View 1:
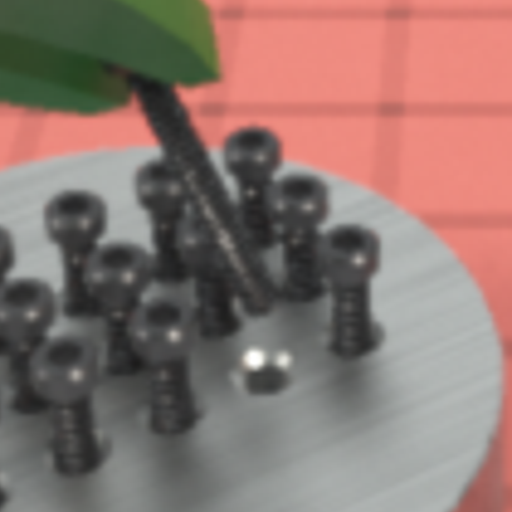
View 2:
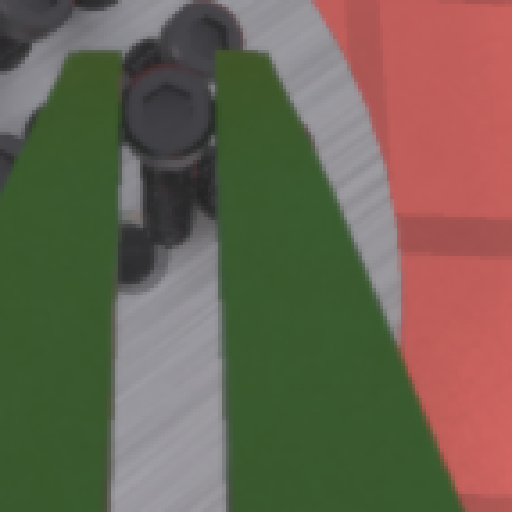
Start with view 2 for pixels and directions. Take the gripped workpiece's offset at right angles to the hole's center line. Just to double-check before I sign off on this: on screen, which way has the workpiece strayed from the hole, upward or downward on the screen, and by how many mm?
Upward, 0.6 mm
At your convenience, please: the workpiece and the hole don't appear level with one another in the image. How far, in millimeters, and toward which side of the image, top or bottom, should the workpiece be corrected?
Toward the bottom, 0.6 mm
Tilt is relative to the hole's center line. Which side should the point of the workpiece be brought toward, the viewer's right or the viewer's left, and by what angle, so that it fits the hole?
The viewer's left, 19°
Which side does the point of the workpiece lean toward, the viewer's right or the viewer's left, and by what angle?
The viewer's right, 19°
